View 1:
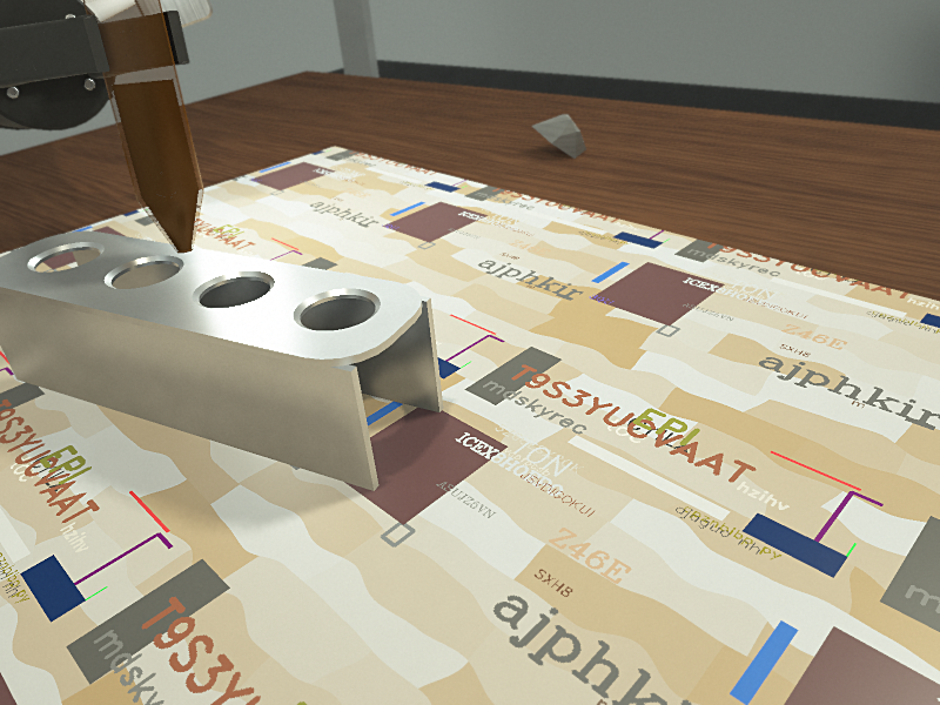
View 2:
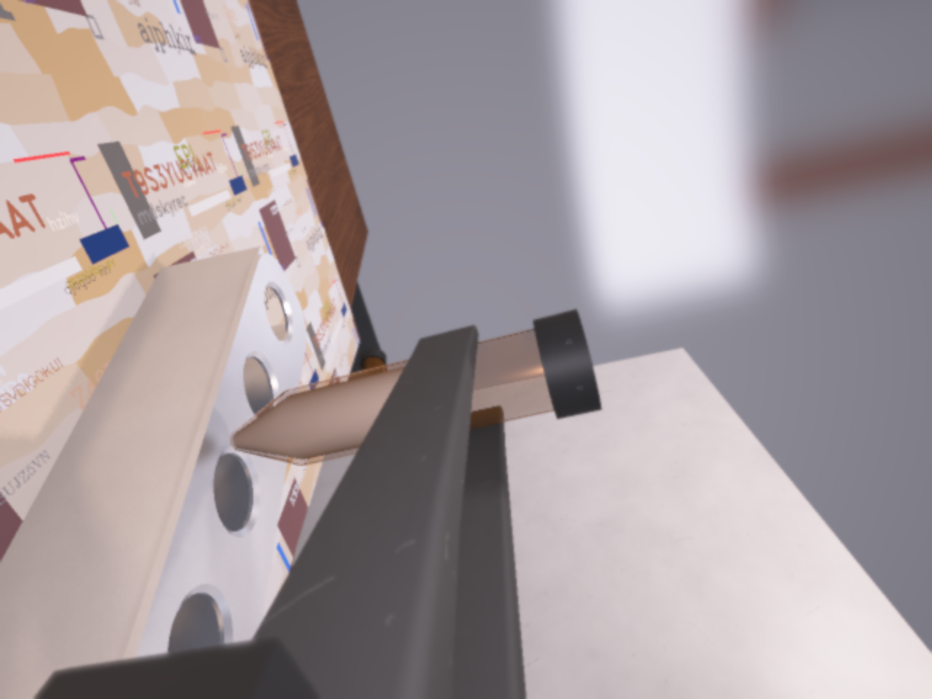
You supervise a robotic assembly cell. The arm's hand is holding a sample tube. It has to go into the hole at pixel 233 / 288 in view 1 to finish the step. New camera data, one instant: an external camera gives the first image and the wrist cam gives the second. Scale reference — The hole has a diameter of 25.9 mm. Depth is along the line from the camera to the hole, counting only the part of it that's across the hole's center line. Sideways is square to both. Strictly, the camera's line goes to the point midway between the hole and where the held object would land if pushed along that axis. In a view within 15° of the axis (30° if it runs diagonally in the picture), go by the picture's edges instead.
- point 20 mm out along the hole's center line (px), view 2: (310,377)
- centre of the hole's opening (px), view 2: (262,387)
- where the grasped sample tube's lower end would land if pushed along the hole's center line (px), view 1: (187,260)
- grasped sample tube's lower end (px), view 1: (184,251)
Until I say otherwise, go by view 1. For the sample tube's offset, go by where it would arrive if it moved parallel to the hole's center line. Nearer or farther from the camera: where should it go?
nearer
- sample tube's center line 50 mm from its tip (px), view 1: (152,121)
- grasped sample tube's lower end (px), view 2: (236,441)
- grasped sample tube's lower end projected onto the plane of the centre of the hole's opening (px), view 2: (224,443)
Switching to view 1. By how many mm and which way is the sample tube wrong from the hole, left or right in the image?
13.3 mm left
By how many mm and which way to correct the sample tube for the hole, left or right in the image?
13.3 mm right
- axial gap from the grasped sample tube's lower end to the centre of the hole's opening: 4.1 mm
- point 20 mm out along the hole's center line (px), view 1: (220,238)
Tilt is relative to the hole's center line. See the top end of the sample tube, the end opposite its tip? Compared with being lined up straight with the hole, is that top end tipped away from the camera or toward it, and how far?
Away from the camera, 8 degrees.
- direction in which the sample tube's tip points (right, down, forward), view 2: [-0.96, 0.24, 0.18]
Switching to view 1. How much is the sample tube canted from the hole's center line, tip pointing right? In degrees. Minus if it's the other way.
-3
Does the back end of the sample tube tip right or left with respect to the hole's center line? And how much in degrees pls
right, 3 degrees
